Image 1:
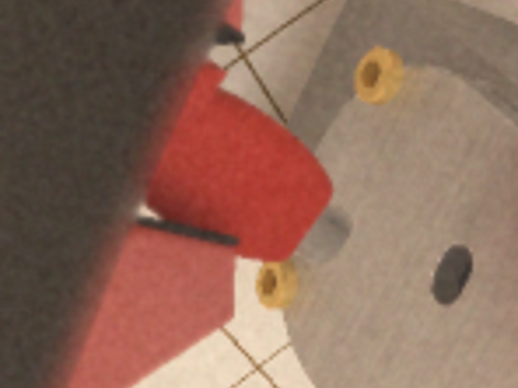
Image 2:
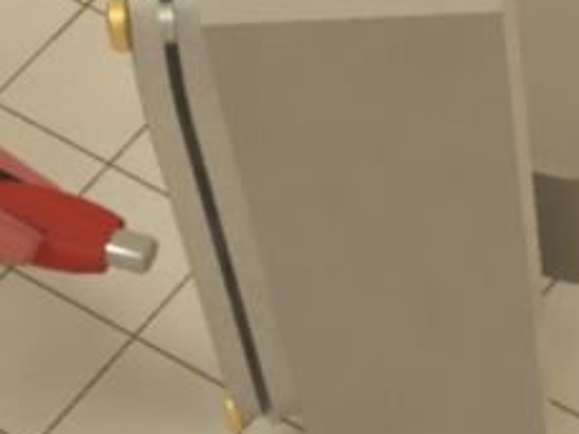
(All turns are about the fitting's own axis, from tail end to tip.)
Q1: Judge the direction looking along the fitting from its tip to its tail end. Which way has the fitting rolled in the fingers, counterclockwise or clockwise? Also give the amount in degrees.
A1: 33° counterclockwise
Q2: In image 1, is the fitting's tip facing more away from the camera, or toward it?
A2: Away
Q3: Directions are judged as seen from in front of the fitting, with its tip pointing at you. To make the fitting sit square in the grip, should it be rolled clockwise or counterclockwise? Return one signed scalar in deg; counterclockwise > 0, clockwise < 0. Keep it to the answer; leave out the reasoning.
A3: -33
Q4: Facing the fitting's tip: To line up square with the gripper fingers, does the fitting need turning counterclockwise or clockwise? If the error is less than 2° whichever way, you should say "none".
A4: Clockwise
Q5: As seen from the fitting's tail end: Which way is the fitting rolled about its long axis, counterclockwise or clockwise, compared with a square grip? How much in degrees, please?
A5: 33° clockwise
